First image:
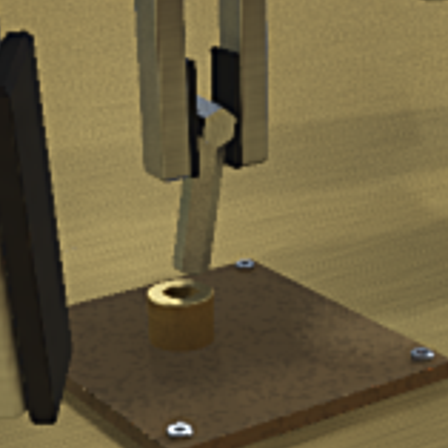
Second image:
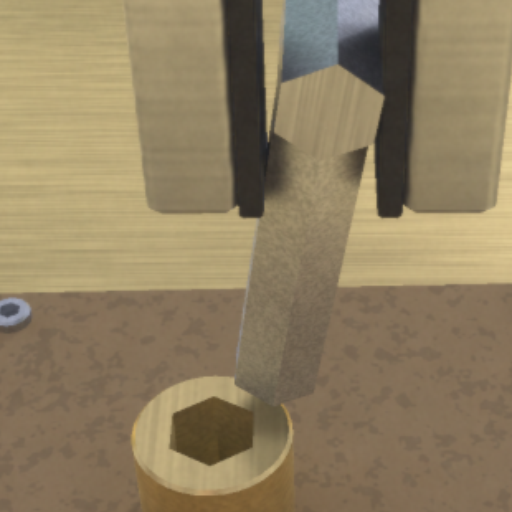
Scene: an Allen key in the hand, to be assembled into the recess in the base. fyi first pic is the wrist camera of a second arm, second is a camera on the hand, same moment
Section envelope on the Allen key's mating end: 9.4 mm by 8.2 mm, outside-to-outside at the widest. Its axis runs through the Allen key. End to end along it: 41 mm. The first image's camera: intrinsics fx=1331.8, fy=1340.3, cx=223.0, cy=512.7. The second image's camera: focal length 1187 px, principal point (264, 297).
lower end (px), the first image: (190, 270)
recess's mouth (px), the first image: (179, 291)
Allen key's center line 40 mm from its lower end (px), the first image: (211, 107)
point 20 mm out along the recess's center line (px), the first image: (176, 212)
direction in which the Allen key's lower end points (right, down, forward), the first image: [-0.13, 0.87, 0.48]
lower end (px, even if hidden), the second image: (274, 375)
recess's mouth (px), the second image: (212, 430)
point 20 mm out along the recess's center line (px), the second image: (198, 279)
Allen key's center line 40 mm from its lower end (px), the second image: (335, 44)
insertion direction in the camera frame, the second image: [0.03, 0.76, 0.65]
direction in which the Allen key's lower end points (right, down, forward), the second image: [-0.12, 0.71, 0.69]
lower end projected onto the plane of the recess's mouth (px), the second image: (274, 393)
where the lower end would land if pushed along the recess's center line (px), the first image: (191, 280)
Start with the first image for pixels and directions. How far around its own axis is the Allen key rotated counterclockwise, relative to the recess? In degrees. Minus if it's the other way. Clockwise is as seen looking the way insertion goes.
-2
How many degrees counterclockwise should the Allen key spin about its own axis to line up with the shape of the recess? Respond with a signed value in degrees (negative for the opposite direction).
+2
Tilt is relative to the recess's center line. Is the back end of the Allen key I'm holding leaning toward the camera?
No.
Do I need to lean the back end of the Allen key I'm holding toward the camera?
Yes.
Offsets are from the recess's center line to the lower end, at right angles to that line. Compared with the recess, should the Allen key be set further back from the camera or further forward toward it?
Further forward
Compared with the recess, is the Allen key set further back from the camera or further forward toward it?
Further back
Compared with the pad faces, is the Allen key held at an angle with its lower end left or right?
left
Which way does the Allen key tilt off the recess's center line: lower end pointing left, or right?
left
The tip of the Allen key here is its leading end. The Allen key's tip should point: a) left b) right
b
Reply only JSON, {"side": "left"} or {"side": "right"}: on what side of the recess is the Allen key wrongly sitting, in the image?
{"side": "right"}
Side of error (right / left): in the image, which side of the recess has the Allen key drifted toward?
Right
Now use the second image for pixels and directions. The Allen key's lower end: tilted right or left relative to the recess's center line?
left
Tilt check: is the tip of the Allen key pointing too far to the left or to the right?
left
